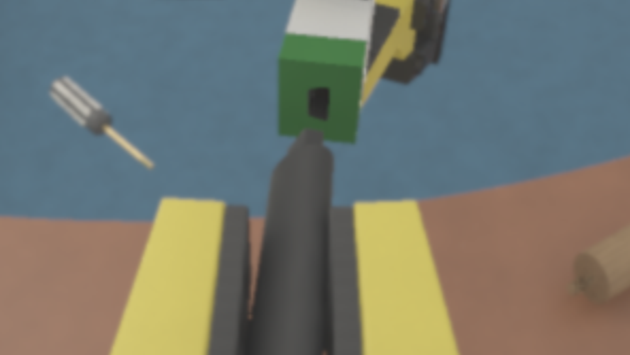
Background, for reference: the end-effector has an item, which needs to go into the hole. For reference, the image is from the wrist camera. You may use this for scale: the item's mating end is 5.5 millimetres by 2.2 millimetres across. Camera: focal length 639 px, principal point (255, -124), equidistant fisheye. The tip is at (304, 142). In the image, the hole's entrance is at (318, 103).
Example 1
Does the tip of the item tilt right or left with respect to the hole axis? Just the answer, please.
Left

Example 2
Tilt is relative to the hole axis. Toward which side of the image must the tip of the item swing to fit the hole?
Right

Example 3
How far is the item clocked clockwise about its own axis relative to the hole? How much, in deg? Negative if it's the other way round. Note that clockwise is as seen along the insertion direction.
27

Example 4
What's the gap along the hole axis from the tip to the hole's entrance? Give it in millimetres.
11.6 mm

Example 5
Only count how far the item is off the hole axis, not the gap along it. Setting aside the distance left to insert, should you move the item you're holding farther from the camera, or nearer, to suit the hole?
Farther

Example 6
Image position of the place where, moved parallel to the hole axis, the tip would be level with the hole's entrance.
(318, 79)

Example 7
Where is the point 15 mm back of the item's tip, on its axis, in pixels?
(294, 246)

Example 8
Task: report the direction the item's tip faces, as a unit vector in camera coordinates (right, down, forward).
[0.12, -0.37, 0.92]

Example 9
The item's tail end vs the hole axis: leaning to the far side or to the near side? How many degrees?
1° to the near side

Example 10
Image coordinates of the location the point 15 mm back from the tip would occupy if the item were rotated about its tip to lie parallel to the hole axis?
(278, 245)
